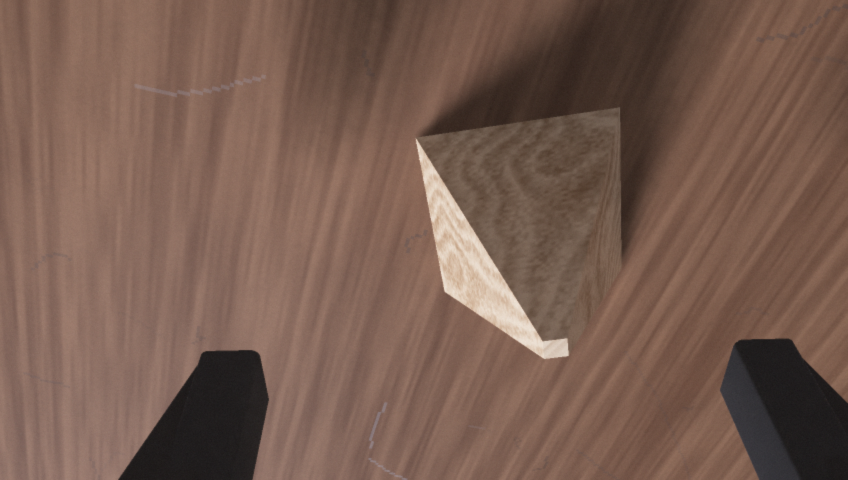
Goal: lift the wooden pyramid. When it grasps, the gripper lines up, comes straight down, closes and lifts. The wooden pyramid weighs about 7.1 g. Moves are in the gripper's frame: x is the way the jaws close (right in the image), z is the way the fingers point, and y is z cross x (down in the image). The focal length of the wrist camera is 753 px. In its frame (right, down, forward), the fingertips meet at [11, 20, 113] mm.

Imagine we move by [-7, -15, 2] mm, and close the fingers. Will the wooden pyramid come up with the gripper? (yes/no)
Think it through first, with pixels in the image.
Open fingertips: [204, 292] and [696, 281]
Their height above the table: 21 mm
Way in: clear.
The fingers overlap it by 12 mm from their tips.
Width at the pads: 12 mm
Once gripped, the pads press on it about 25° from head-on.
Weight: about 7.1 g
Center of mass: [532, 239], 1 mm horizontally from the middle of where it's gripped
The pads can hold that.
Answer: yes
